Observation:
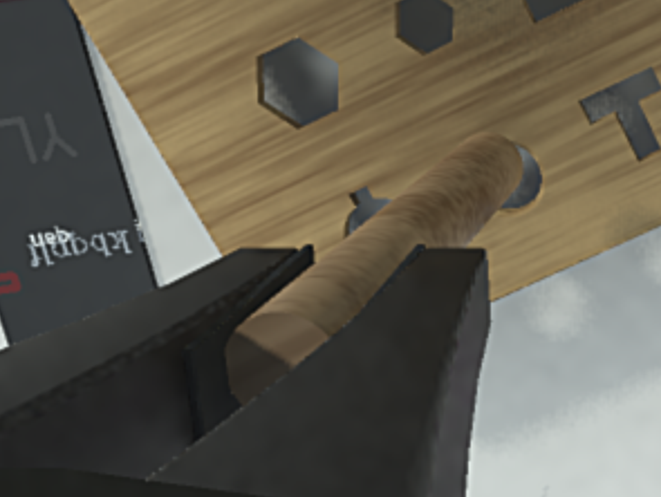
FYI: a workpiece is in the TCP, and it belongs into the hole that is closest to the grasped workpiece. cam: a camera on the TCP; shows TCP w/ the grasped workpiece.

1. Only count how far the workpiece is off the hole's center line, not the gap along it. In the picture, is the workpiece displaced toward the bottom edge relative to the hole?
No
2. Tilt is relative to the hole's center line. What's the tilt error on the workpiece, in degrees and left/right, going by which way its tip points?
2.0° right
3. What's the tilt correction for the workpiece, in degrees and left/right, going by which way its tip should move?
2.0° left
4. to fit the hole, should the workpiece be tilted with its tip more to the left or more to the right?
left
